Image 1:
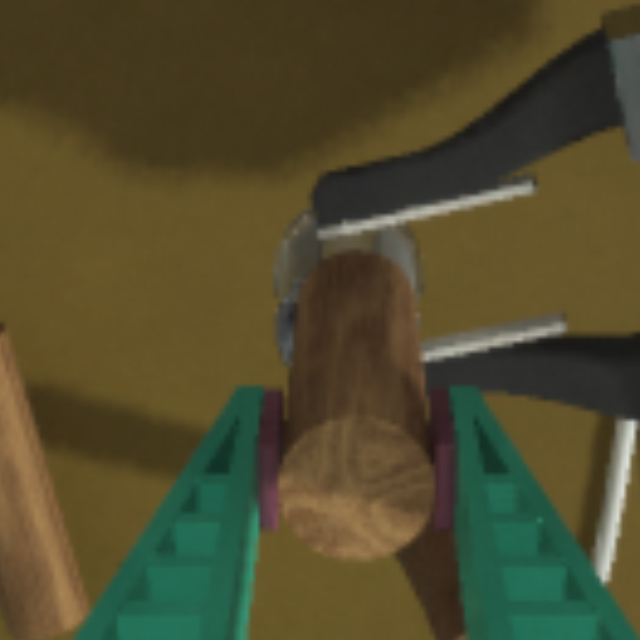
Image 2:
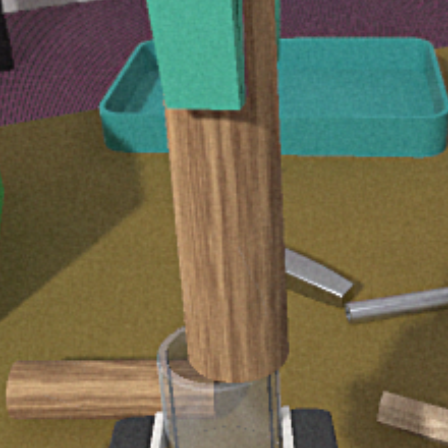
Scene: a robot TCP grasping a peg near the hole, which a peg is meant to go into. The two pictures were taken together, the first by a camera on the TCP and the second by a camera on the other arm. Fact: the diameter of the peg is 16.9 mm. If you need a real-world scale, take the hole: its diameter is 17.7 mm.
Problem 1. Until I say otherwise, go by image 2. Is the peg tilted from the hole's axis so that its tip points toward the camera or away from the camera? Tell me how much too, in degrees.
0°
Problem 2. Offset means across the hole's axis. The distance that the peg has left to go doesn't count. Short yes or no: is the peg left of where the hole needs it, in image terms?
No
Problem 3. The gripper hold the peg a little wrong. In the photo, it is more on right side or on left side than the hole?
Right side
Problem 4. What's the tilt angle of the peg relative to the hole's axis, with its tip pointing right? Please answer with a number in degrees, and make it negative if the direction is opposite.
0
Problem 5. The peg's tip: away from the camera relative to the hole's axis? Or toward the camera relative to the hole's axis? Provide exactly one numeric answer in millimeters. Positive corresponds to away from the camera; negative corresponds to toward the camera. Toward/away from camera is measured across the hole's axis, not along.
-2.4
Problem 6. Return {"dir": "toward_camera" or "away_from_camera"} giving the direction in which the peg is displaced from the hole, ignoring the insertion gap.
{"dir": "toward_camera"}
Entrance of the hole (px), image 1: [347, 331]
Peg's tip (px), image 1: [356, 307]
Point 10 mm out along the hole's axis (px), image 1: [347, 356]
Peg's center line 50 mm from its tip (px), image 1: [356, 450]
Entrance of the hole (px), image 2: [217, 350]
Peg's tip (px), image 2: [238, 350]
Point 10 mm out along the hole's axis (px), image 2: [213, 299]
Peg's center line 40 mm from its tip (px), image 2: [222, 122]
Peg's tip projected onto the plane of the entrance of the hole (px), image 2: [238, 357]
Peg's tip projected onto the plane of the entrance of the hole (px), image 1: [356, 304]
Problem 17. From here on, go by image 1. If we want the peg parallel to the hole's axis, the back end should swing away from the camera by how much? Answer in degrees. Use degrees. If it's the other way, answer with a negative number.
0
